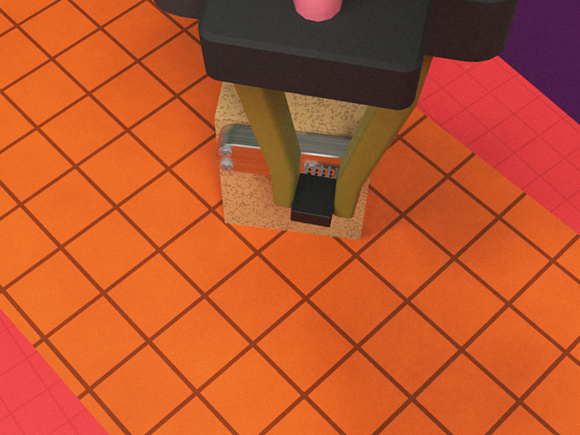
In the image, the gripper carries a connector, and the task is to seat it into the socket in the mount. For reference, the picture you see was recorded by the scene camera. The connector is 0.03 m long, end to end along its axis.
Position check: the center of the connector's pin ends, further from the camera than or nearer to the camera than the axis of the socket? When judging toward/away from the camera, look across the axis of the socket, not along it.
Nearer
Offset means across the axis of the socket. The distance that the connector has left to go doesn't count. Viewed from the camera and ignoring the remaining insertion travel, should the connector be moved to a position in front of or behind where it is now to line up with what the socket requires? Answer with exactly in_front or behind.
behind
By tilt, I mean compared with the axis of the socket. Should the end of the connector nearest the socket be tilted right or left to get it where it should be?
left
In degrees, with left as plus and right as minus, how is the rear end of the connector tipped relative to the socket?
+4°
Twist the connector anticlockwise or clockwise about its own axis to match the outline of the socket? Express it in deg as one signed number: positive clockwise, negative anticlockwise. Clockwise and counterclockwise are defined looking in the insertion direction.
0
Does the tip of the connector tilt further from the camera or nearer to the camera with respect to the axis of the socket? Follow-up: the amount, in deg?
Further, 4°
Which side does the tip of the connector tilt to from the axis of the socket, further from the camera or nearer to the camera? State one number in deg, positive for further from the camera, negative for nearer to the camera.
4
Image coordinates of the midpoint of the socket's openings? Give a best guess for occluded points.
(323, 173)
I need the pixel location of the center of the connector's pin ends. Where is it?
(322, 168)
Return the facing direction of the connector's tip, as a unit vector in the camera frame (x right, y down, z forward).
[0.20, -0.79, 0.58]
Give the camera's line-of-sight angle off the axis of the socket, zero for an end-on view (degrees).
56°
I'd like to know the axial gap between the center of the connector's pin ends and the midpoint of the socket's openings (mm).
4.9 mm
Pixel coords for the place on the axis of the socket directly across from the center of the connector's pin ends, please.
(322, 181)
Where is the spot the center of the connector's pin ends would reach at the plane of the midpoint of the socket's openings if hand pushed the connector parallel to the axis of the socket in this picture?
(323, 159)
